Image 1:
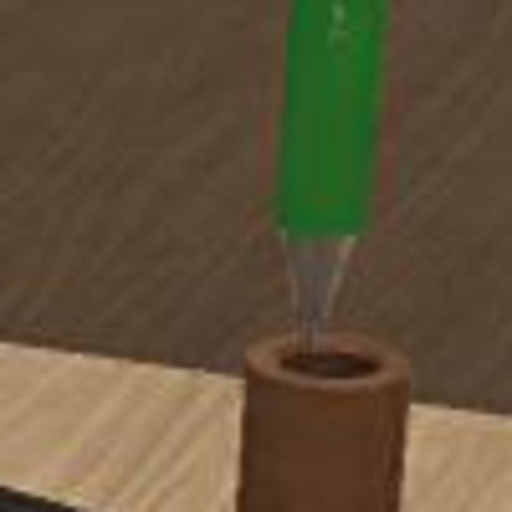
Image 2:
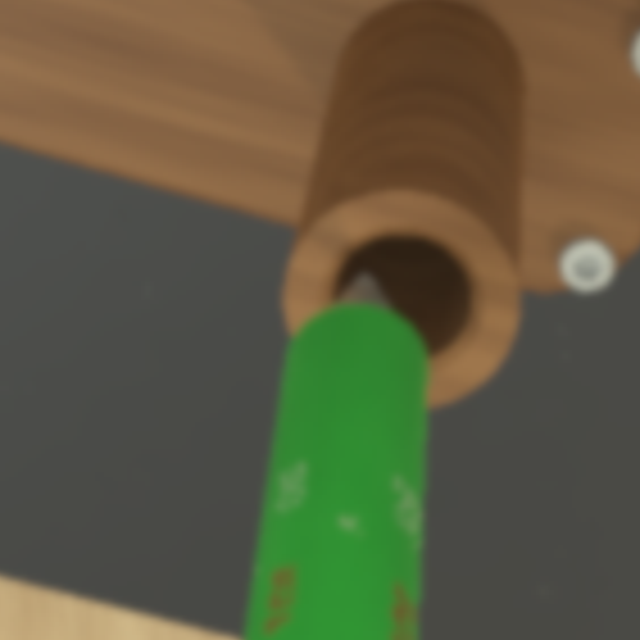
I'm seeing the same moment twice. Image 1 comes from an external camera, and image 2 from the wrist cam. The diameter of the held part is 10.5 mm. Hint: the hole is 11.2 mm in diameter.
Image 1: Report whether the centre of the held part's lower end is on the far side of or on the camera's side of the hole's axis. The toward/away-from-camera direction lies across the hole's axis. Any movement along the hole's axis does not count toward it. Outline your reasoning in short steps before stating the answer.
Image 1: leading end at (308, 349), hole at (328, 359)
Image 2: leading end at (365, 281), hole at (401, 303)
Let g be the gap along the axis, d the offset away from image 1's camera, and s the offset to the right in image 1
s ≈ -2.3 mm
In image 1 it looks 1.0 mm out along the axis: 0.94 g + 0.34 d = 1.0
In image 2 it looks -1.3 mm out along the axis: 0.38 g - 0.86 d - 0.34 s = -1.3
Solving: g = 0.2 mm, d = 2.5 mm
Answer: far side
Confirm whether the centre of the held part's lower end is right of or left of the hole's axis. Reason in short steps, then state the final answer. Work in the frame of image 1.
Leading end at (308, 349), hole at (328, 359)
Gap along the axis ≈ 0.2 mm
Pushed straight in, it lands at (308, 350)
Its miss has a component of 20.5 px left
Scale that way ≈ 8.89 px/mm
Offset = 20.5 / 8.89 = 2.3 mm
Answer: left
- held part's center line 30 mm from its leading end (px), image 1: (329, 99)
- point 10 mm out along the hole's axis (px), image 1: (334, 275)
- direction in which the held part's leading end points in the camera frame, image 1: [-0.03, 0.90, 0.45]
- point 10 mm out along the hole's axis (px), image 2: (395, 353)
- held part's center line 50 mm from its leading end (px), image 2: (333, 613)
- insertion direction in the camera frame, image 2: [0.00, -0.47, 0.88]
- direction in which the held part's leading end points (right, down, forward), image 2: [-0.02, -0.51, 0.86]
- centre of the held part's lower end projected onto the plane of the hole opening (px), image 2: (365, 280)
